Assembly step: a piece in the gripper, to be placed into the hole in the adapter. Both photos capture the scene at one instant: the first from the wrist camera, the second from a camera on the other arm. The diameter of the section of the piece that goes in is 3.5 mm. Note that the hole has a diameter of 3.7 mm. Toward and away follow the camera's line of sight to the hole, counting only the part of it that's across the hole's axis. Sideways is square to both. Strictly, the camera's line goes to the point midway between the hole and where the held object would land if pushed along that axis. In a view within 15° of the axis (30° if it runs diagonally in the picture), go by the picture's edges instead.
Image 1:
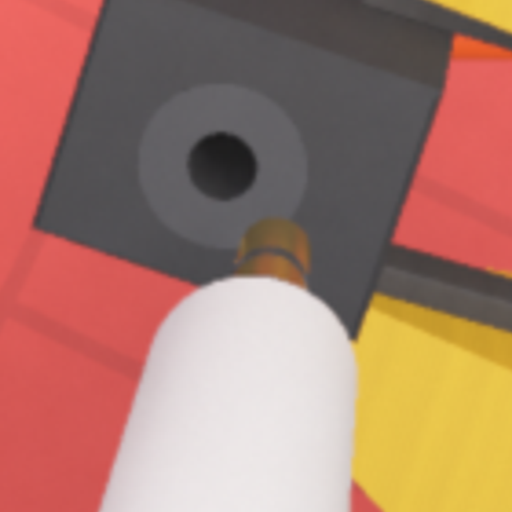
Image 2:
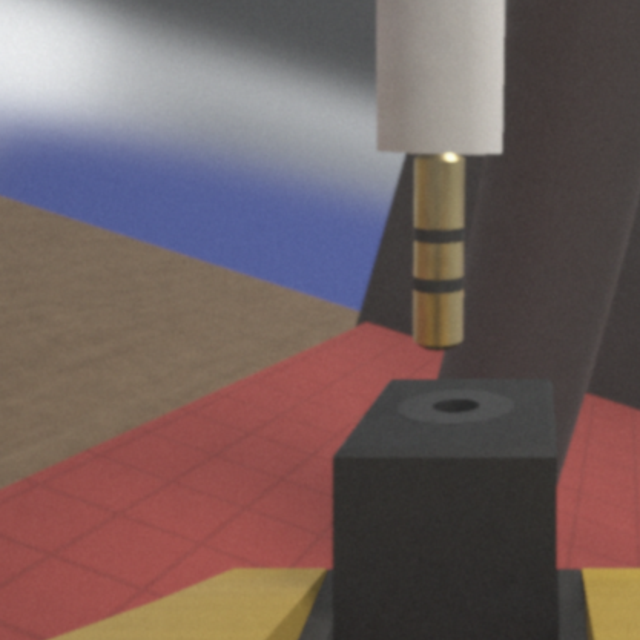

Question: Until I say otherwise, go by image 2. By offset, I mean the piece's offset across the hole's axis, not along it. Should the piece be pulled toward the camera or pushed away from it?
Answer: pushed
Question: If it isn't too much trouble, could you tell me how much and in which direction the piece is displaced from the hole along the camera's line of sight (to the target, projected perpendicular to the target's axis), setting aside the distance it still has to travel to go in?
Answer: 4.0 mm toward the camera
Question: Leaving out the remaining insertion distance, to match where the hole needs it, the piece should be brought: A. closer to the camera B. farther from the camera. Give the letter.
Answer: B
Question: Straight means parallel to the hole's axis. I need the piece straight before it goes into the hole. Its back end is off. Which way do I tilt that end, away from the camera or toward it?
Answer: Away from the camera.
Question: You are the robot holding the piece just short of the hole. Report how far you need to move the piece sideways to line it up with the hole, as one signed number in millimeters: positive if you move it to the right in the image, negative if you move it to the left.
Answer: +1.3 mm
